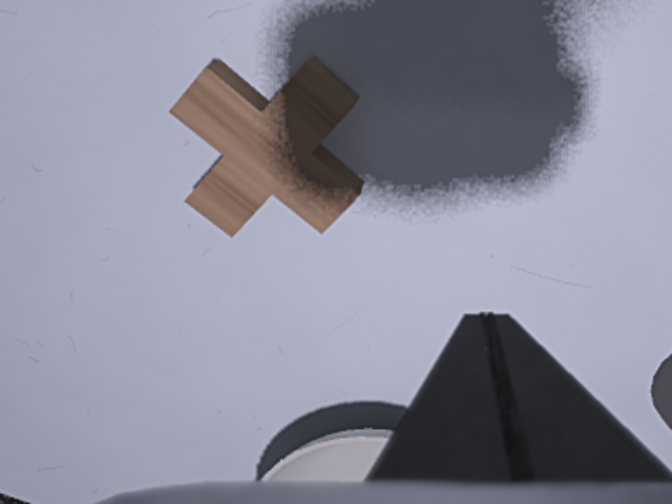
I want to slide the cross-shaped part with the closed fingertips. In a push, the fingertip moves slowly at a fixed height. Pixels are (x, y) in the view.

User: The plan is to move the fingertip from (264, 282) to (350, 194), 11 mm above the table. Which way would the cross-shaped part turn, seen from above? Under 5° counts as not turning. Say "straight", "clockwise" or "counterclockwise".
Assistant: counterclockwise
